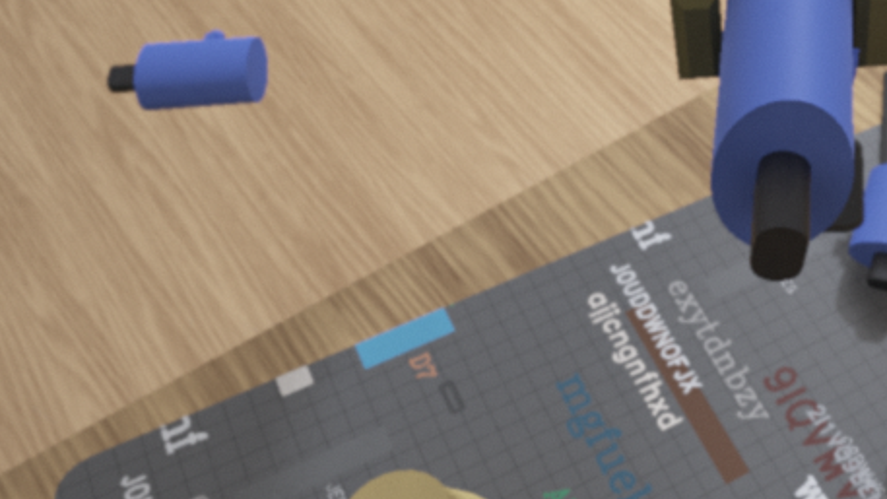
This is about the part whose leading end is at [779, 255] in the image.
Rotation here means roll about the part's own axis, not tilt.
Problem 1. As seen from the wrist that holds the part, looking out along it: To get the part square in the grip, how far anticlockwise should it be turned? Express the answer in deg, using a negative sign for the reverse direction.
-7.7
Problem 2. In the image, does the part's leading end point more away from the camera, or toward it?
Toward
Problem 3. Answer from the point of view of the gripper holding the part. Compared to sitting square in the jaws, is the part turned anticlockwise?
Yes
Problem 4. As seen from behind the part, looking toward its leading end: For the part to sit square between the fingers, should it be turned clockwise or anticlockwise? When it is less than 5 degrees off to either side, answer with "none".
Clockwise
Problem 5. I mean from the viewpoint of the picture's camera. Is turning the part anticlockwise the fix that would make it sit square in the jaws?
Yes
